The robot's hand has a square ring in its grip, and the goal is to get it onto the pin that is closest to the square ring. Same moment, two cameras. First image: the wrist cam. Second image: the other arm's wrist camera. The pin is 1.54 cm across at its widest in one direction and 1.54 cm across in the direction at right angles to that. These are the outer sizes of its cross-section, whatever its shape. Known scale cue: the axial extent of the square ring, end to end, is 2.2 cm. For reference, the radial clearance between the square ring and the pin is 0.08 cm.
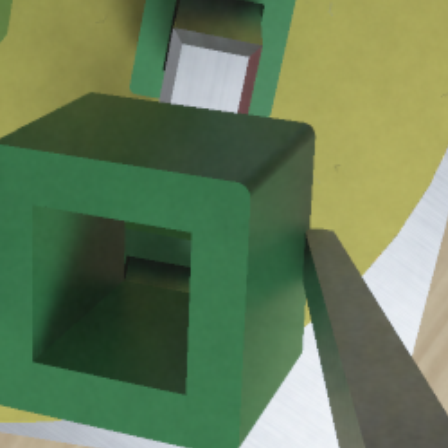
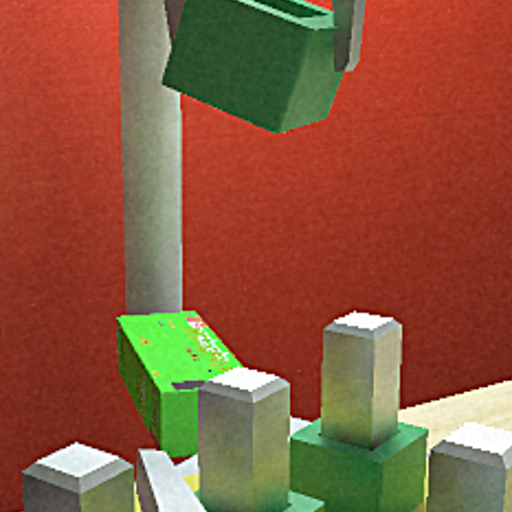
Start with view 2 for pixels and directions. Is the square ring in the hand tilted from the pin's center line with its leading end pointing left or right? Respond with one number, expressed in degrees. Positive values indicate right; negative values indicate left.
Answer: -18
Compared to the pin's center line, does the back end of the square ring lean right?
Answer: yes
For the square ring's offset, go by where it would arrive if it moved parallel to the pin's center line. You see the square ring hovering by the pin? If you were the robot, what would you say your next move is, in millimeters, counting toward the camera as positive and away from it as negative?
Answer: -1 mm
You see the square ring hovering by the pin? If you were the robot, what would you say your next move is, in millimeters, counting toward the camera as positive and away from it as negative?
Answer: -1 mm
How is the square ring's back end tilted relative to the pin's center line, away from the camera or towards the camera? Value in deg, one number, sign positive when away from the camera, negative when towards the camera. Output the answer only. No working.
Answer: -9
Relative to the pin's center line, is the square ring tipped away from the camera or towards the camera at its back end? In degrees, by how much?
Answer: towards, 9 deg
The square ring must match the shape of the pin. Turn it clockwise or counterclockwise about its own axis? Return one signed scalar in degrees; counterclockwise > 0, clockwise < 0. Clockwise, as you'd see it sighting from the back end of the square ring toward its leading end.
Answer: -9
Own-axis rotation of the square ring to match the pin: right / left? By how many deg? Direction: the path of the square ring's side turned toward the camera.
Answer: left, 9 deg
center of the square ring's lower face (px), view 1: [192, 224]
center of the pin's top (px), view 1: [209, 82]
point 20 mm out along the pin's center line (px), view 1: [205, 117]
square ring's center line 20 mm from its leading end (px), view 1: [116, 292]
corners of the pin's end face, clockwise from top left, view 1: [182, 44], [249, 57], [235, 120], [169, 108]
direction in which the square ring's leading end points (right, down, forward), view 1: [0.30, -0.20, 0.93]
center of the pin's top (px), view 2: [244, 378]
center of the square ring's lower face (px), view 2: [245, 101]
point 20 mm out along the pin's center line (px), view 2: [244, 295]
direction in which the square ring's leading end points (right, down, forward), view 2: [-0.26, 0.86, 0.43]
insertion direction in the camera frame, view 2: [0.03, 0.96, 0.26]
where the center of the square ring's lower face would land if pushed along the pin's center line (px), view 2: [244, 379]
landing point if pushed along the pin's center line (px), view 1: [207, 79]
